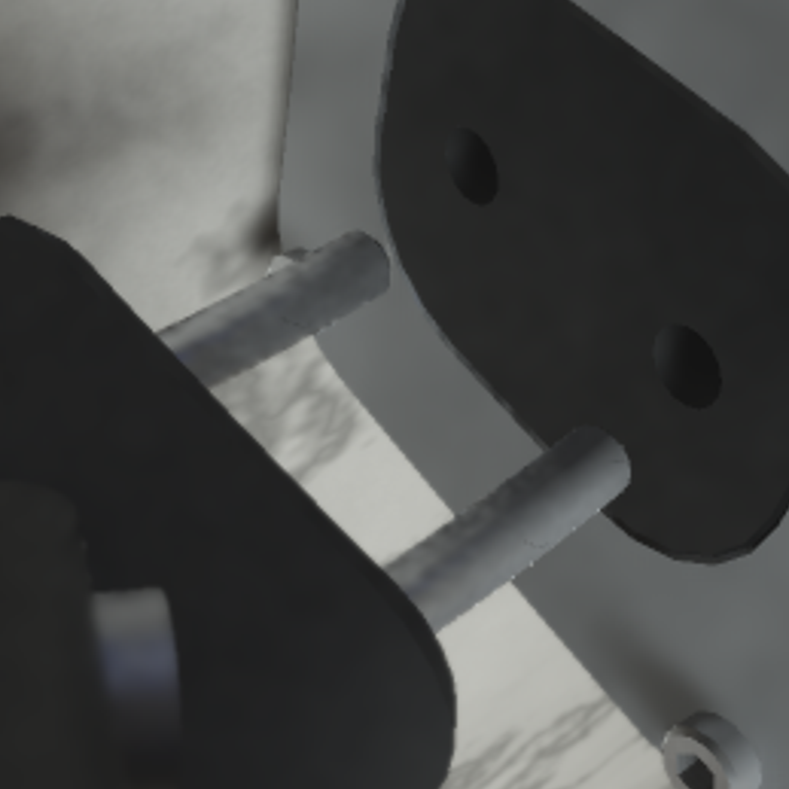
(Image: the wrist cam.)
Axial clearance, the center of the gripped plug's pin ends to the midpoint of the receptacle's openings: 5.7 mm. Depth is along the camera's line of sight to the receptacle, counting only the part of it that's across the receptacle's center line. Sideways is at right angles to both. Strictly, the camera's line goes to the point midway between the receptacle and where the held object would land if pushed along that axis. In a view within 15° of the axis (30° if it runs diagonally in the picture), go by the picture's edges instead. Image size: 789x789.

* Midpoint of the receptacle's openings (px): (573, 261)
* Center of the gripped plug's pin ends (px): (482, 353)
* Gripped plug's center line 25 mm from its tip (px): (99, 579)
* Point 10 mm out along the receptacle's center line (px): (432, 336)
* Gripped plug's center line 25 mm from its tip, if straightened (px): (68, 540)
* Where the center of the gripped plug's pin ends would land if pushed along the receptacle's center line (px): (559, 311)
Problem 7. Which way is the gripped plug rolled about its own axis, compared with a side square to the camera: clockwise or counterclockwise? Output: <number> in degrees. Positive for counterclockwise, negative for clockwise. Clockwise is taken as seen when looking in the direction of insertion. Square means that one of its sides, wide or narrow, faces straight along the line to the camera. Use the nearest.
26
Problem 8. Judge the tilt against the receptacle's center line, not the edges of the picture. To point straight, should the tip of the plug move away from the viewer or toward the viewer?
toward
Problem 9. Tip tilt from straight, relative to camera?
5° away from the camera.
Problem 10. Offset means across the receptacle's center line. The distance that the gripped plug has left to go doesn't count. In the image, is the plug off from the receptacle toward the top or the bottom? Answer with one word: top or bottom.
bottom
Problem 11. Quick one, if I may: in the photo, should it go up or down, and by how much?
Up, 2.2 mm
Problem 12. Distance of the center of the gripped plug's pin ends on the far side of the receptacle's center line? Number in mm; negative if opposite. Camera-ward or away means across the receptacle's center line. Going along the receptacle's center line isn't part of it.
3.4
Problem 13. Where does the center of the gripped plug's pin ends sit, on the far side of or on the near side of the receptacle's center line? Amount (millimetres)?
Far side, 3.4 mm
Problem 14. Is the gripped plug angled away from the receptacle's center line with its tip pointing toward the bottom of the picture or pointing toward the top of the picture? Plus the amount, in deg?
Up, 5 degrees
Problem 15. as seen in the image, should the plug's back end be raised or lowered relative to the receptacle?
it should be raised.
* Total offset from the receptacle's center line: 4.1 mm
